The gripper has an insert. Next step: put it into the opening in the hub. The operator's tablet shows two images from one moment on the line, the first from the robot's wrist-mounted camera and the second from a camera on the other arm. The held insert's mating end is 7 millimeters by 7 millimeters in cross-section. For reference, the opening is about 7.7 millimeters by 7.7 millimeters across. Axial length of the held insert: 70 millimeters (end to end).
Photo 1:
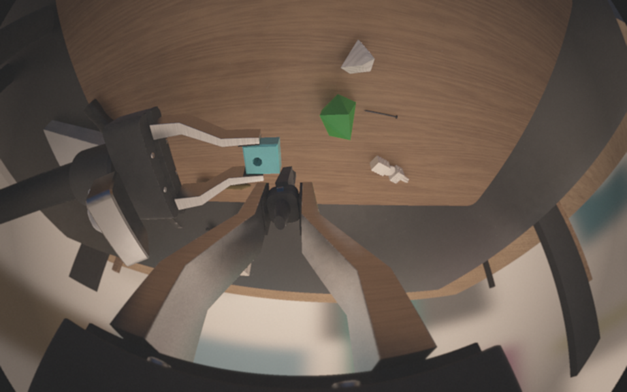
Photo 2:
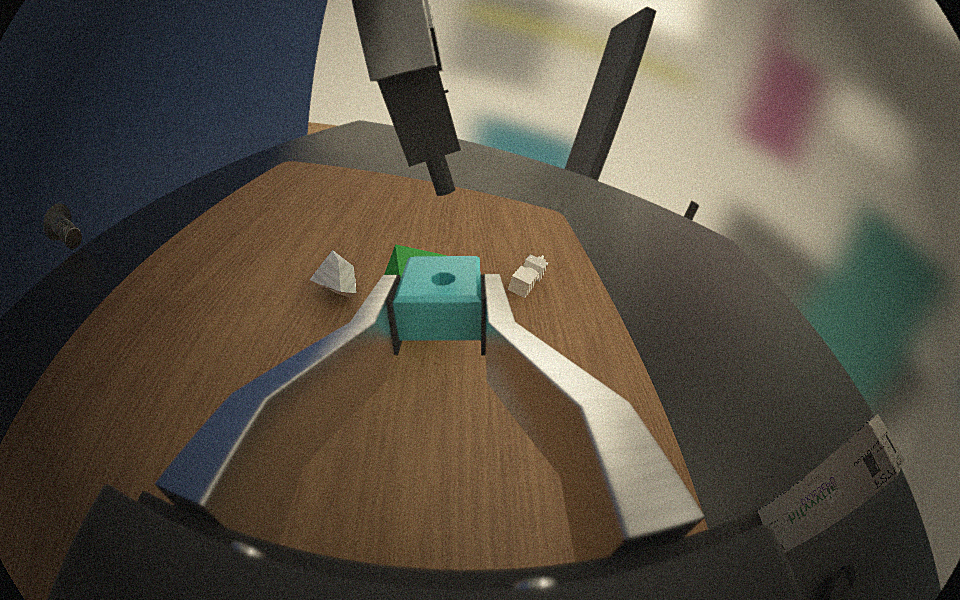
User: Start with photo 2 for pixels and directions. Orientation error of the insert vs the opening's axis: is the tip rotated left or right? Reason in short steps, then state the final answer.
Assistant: Tip at x=446, y=192
30 mm back along its center line: x=420, y=113
If it were straight, that would be at x=444, y=109
The difference has a component of 23.7 px left
At about 2.98 px/mm, that's 23.7 / 2.98 = 8.0 mm
Its tail end leans asin(8.0 / 30) = 15° that way, so its tip points right
Final answer: Right
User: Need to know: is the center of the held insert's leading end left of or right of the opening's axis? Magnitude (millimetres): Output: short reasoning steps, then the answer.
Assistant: Tip at x=446, y=192, opening at x=443, y=278
Gap along the axis ≈ 19.8 mm
Pushed straight in, it lands at x=448, y=241
Its miss has a component of 6.8 px right
Scale that way ≈ 2.86 px/mm
Offset = 6.8 / 2.86 = 2.4 mm
Final answer: Right, 2.4 mm
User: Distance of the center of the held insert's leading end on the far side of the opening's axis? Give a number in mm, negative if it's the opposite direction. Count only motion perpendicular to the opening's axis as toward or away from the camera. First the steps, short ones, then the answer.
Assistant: Photo 2: tip at x=446, y=192, opening at x=443, y=278
Photo 1: tip at x=291, y=174, opening at x=257, y=161
Let g be the gap along the axis, d the offset away from photo 2's camera, and s the offset to the right in photo 2
s ≈ 2.4 mm
In photo 2 it looks 31.2 mm out along the axis: 0.86 g + 0.51 d - 0.01 s = 31.2
In photo 1 it looks 25.2 mm across the axis (right is positive): 0.86 d + 0.51 s = 25.2
Solving: g = 19.8 mm, d = 27.9 mm
Final answer: 27.9
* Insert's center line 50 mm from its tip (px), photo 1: x=284, y=203
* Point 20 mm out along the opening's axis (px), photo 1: x=252, y=175
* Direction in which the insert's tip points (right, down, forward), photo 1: [-0.03, -0.37, 0.93]
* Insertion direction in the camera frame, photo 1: [-0.03, -0.60, 0.80]
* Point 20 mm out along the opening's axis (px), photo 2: x=439, y=218
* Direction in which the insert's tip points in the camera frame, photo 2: [0.26, 0.79, 0.55]
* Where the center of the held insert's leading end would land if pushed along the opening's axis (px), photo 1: x=292, y=161
